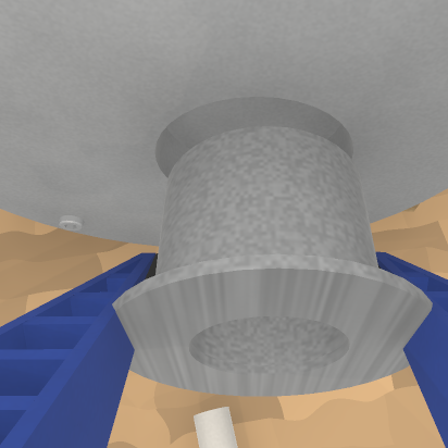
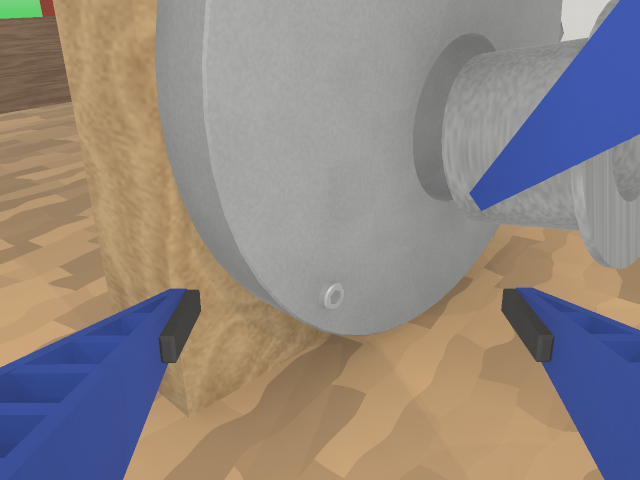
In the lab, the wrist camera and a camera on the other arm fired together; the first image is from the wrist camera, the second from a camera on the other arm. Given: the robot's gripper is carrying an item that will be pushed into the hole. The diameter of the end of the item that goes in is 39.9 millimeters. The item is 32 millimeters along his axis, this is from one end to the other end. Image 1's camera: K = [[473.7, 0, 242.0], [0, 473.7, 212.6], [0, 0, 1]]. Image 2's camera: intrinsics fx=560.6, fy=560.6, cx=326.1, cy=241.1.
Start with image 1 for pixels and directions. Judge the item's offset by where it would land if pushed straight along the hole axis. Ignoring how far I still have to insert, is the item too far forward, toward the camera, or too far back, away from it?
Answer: It's too far back.
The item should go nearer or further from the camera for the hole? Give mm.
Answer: Nearer, 4.0 mm.
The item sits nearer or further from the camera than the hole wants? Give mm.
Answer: Further, 4.0 mm.
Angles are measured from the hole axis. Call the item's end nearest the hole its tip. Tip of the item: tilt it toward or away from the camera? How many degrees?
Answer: Toward, 11°
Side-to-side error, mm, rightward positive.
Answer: 1.7 mm
